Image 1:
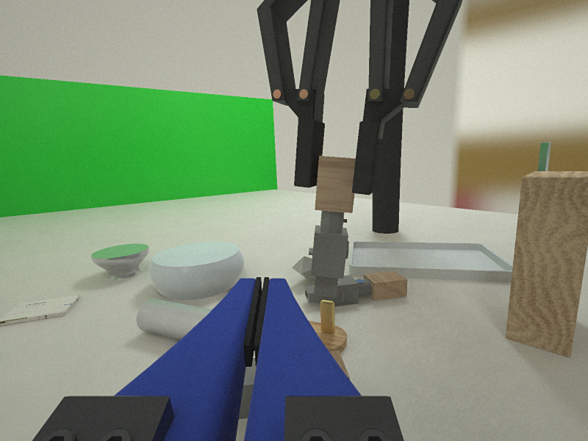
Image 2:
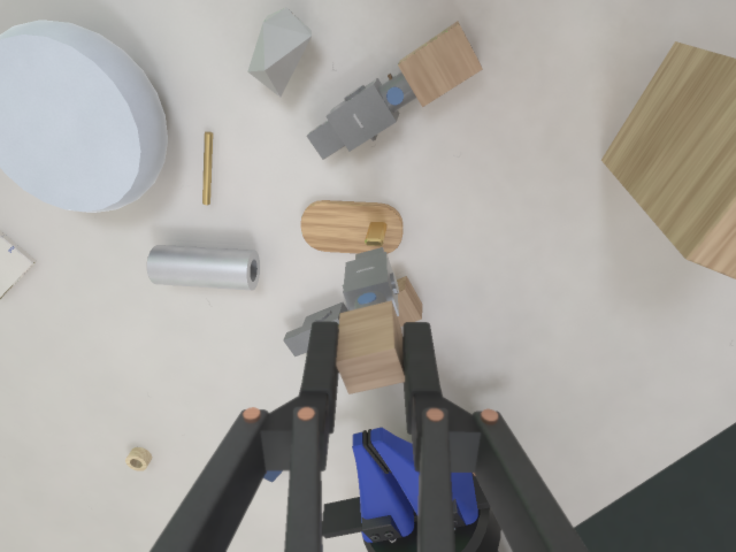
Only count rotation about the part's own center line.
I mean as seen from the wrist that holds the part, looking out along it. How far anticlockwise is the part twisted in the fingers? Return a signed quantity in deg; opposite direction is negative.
17
